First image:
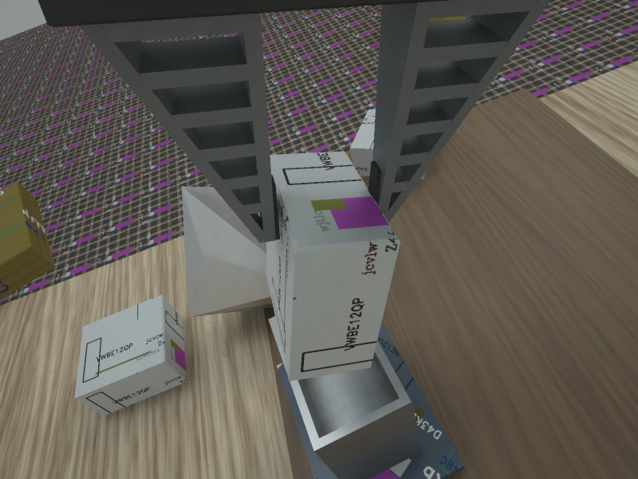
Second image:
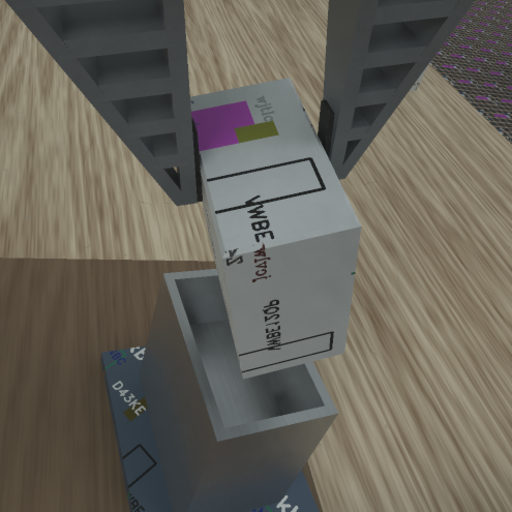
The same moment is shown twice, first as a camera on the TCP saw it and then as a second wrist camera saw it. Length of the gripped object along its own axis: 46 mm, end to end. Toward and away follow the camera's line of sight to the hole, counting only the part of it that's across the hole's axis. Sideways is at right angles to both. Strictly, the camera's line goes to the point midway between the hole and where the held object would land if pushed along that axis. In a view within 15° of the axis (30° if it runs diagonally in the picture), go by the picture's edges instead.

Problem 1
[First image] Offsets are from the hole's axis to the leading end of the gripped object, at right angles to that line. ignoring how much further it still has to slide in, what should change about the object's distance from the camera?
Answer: make it closer
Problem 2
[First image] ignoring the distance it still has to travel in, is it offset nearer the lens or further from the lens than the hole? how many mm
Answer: further from the lens, 2.0 mm
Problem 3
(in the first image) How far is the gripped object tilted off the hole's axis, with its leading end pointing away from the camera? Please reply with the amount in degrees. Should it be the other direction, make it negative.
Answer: -2
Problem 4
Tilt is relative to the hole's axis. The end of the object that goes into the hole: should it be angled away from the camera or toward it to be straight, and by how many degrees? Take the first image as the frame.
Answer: Away from the camera, 2°
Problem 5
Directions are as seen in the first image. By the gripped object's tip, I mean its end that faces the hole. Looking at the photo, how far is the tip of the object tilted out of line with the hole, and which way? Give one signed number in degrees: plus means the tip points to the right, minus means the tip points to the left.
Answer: -21°
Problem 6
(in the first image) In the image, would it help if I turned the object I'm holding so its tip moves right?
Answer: Yes
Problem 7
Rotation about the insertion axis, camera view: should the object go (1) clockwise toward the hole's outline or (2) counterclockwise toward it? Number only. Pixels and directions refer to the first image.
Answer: 2
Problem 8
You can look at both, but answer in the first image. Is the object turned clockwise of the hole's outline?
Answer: Yes.
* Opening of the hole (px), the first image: (331, 356)
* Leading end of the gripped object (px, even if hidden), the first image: (313, 318)
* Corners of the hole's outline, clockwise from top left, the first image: (276, 321), (342, 290), (399, 398), (319, 438)
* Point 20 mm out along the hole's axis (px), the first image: (317, 327)
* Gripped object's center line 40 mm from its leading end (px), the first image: (323, 212)
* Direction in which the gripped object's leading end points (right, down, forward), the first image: [-0.07, 0.79, 0.61]
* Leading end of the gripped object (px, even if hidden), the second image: (270, 289)
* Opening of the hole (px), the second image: (244, 338)
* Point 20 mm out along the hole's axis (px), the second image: (264, 289)
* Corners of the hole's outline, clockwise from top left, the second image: (174, 279), (260, 271), (325, 405), (224, 428)
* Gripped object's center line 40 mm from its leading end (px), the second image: (262, 176)
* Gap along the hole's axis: 22.4 mm
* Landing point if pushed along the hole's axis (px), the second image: (247, 344)
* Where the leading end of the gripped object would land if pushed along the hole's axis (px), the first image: (329, 351)
